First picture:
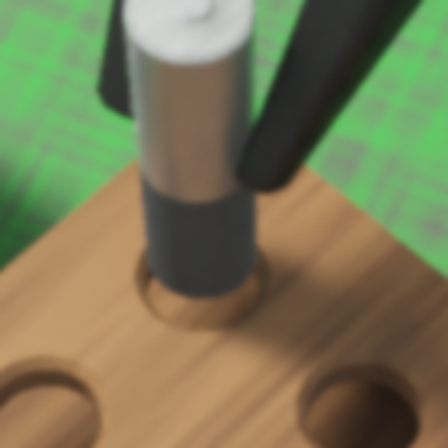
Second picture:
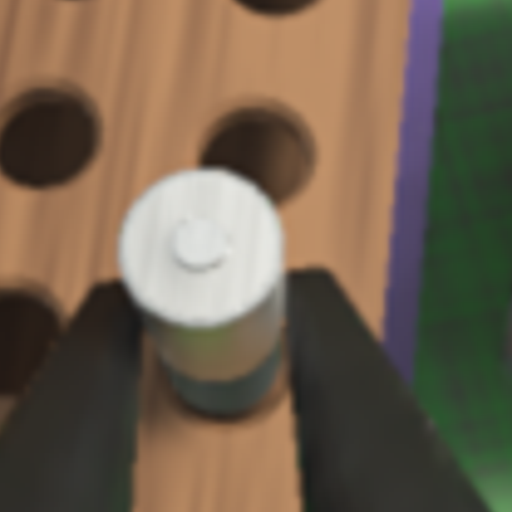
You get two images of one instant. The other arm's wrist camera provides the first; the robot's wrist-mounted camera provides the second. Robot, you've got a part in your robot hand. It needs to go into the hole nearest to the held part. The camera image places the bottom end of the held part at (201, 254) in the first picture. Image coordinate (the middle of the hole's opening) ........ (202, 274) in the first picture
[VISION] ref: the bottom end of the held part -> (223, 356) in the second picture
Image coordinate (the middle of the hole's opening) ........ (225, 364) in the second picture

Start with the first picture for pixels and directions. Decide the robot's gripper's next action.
It's lined up and straight, so slide it straight in.
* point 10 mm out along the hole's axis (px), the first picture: (200, 233)
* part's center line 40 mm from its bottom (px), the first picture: (193, 64)
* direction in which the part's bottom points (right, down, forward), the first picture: [-0.01, 0.45, 0.89]
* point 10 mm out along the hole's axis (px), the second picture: (222, 348)
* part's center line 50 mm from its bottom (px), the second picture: (200, 245)
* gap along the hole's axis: 5 mm
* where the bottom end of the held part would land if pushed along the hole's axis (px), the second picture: (224, 364)
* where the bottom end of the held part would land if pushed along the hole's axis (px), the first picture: (202, 275)
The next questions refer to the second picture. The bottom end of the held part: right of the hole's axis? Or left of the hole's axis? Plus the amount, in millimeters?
0 mm
